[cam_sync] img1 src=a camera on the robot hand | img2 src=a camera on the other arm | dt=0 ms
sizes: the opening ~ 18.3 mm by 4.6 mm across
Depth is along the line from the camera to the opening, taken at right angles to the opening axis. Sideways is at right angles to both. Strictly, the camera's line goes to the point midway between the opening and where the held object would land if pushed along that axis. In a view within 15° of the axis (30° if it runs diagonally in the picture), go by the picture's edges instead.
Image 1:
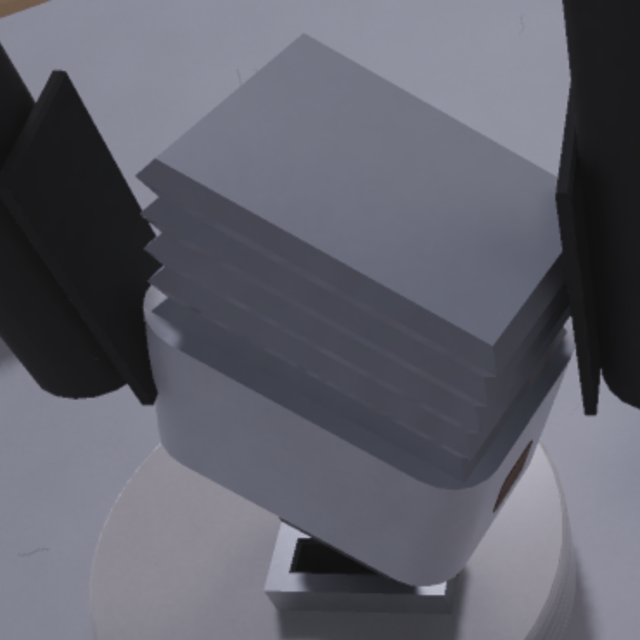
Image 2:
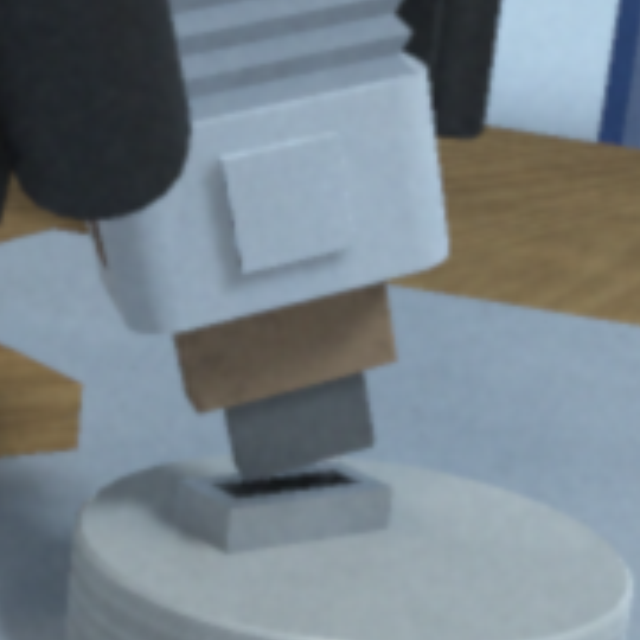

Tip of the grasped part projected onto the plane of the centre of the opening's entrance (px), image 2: x=303, y=483
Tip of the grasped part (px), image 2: x=306, y=458
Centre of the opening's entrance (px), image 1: x=361, y=557
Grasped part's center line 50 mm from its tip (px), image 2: x=236, y=69
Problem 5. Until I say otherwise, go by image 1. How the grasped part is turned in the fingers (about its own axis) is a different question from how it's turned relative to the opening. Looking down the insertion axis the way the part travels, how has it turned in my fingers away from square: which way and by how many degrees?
Clockwise, 21 degrees
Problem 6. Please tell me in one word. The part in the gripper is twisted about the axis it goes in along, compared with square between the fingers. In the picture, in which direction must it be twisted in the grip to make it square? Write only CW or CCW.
CCW
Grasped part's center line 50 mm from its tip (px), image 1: x=374, y=312
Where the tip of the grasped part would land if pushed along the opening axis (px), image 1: x=348, y=553
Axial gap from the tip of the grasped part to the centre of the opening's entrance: 3.3 mm
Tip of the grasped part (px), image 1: x=342, y=541
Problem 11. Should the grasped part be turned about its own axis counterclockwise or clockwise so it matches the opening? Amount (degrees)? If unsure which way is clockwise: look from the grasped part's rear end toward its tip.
Counterclockwise, 21 degrees
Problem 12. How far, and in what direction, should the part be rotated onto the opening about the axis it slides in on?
21 degrees counterclockwise
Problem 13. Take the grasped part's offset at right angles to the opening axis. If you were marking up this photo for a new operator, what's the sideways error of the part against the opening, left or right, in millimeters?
Left, 1.3 mm
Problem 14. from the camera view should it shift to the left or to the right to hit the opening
to the right
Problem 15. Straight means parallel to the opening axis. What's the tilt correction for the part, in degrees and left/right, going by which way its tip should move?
15° right
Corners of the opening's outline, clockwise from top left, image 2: x=217, y=485, x=333, y=471, x=355, y=481, x=238, y=497
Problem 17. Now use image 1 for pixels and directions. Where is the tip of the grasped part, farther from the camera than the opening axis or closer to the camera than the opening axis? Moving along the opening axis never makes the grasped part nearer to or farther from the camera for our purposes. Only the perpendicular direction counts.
Farther
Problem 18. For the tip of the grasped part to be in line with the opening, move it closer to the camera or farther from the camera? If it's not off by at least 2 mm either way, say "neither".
neither
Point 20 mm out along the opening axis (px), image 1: x=321, y=477
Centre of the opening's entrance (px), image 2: x=288, y=483
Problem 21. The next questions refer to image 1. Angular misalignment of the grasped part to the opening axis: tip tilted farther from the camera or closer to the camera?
Farther
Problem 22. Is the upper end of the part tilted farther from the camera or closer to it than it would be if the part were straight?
closer
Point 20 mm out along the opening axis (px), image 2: x=305, y=329
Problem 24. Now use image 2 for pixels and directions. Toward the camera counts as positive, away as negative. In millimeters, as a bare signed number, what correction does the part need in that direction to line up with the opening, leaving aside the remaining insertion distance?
0.7
